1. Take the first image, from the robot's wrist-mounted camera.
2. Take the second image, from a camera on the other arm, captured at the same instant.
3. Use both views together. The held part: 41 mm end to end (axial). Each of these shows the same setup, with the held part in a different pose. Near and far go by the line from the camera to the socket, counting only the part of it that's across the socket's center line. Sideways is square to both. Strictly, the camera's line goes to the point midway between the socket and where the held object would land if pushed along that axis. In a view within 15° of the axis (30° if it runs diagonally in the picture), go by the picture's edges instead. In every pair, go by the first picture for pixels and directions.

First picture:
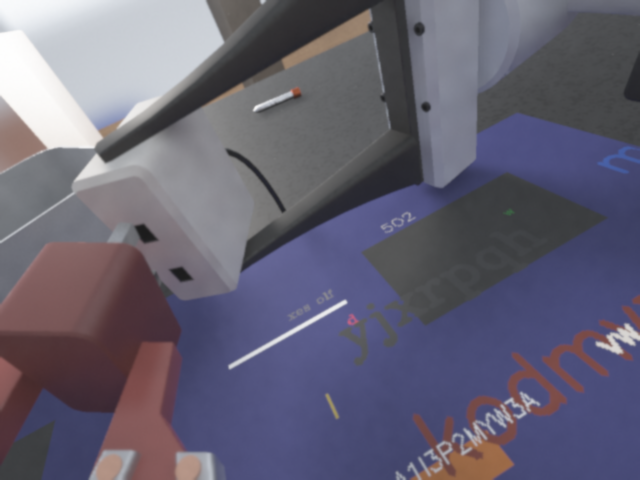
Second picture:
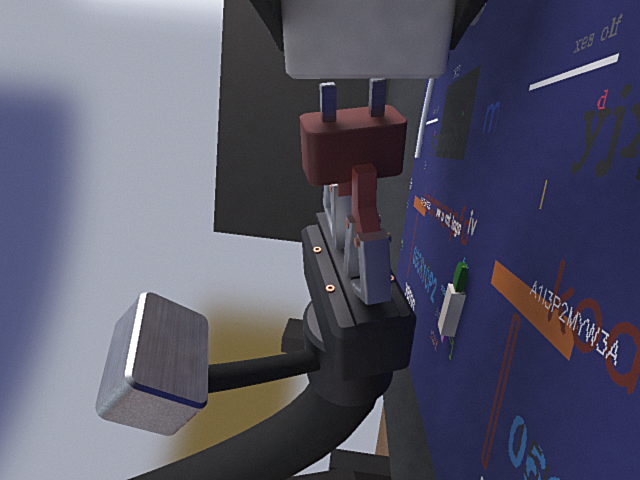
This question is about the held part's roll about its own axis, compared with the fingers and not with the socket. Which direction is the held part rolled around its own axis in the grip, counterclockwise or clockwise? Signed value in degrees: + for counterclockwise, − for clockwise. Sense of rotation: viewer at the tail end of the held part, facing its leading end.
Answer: 0.0
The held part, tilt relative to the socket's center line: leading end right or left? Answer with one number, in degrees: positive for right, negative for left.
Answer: 0.0
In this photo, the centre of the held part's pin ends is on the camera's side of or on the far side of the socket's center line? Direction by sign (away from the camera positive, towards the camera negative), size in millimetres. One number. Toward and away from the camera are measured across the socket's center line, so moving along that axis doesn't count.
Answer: -4
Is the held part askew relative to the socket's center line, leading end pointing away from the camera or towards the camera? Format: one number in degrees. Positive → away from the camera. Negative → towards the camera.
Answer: 0.0
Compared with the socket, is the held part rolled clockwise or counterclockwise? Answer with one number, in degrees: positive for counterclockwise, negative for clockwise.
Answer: -17.4
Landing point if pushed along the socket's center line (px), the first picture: [148, 241]
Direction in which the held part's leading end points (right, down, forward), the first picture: [0.01, -0.72, 0.70]

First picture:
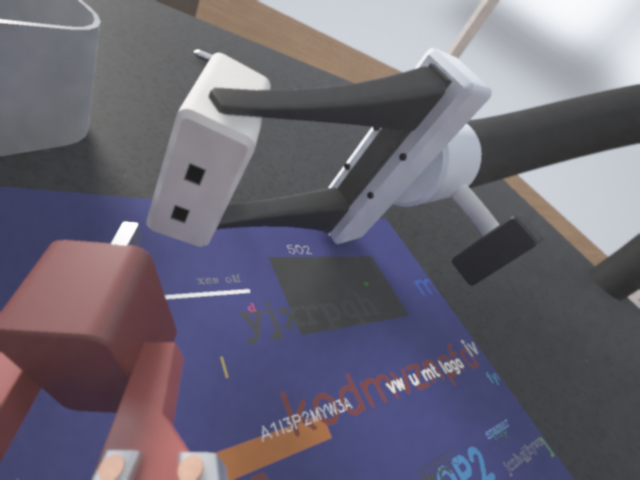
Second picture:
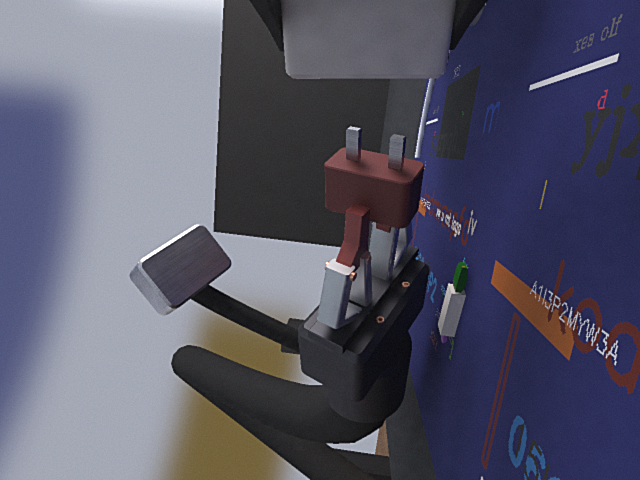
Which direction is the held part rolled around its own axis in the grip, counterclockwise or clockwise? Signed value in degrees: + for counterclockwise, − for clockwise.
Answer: -5.7
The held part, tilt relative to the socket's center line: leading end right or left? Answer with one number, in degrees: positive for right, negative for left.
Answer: -0.1
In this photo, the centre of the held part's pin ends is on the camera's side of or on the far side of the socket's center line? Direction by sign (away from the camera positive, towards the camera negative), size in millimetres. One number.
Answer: 4
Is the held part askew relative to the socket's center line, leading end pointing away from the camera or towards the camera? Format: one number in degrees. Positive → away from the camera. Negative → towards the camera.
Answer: 0.0
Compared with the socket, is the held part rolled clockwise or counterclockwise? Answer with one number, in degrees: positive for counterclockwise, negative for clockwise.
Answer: 22.8
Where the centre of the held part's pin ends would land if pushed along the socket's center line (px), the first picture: [170, 195]
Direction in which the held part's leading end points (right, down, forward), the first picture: [0.01, -0.72, 0.70]

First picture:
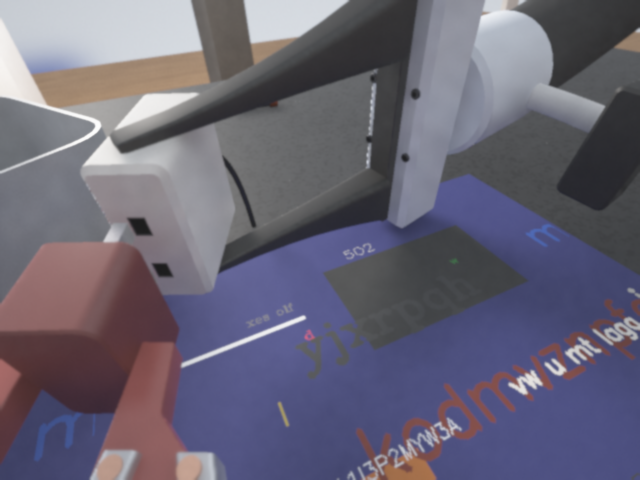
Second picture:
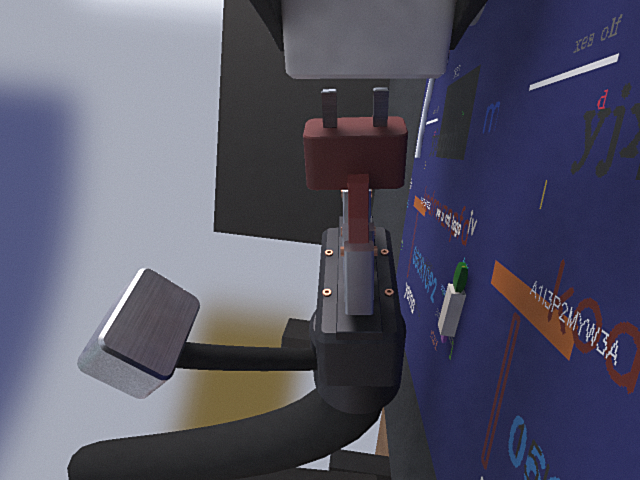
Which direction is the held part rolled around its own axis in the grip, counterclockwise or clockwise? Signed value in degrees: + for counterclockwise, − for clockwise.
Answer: 0.0
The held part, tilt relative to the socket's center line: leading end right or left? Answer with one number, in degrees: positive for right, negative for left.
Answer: -2.7
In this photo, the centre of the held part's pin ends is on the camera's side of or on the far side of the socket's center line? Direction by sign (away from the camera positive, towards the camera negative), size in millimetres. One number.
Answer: -6
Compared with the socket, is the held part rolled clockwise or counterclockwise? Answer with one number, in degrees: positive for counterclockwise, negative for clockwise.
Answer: -2.5
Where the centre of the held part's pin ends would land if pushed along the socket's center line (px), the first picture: [146, 236]
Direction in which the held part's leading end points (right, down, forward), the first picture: [-0.04, -0.71, 0.70]

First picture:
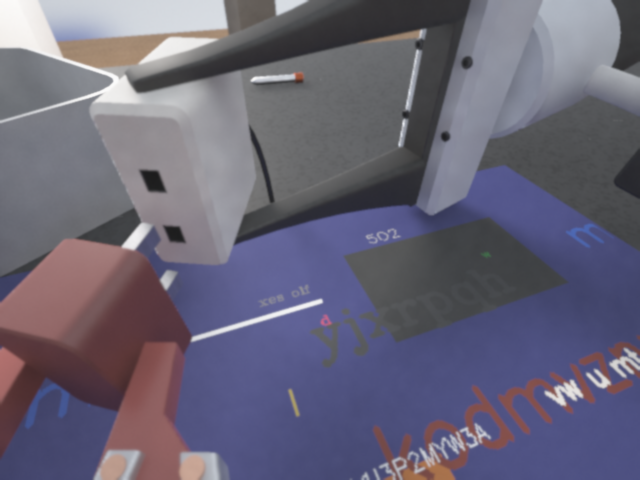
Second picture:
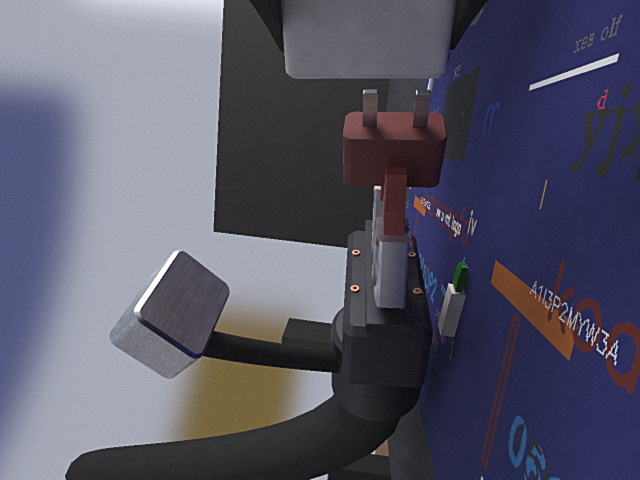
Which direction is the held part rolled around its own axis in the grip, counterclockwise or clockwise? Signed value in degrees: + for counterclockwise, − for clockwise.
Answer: 2.3
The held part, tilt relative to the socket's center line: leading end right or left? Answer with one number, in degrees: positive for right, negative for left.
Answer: 6.5
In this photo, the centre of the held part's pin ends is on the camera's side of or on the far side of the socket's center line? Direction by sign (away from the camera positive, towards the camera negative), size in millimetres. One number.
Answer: 9
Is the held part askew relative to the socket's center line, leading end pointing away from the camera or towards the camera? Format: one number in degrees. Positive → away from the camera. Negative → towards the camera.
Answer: -5.4
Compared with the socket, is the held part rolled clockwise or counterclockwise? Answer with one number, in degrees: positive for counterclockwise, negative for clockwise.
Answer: 1.9
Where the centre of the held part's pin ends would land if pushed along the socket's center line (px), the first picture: [175, 234]
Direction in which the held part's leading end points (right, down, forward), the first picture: [0.23, -0.71, 0.67]

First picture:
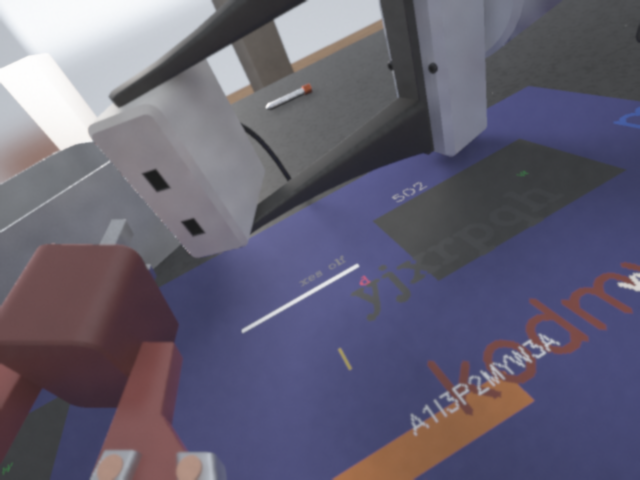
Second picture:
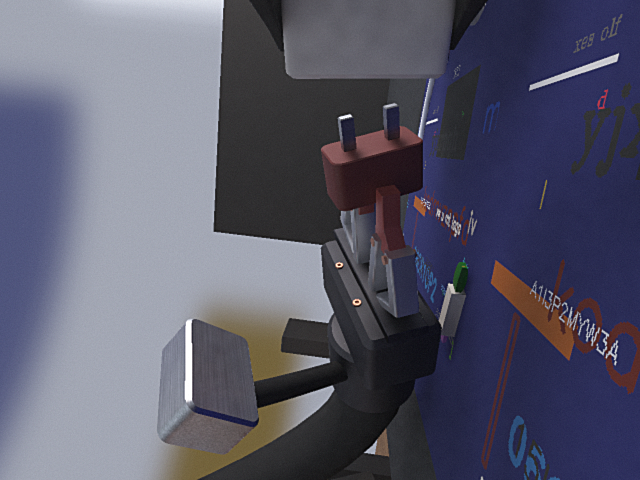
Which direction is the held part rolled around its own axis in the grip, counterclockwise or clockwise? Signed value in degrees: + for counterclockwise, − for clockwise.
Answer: -1.8
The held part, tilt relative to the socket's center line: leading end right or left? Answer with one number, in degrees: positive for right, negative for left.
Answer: -5.6
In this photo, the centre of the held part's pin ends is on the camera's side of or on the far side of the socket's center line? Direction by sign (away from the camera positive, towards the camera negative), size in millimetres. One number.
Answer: 5
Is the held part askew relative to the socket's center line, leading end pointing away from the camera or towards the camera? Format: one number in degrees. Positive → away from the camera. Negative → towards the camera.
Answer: -3.7
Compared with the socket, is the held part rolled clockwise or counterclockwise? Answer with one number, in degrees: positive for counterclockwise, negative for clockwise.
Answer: -21.9
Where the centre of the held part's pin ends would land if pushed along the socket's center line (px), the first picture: [158, 209]
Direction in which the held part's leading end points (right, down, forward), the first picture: [-0.02, -0.77, 0.64]
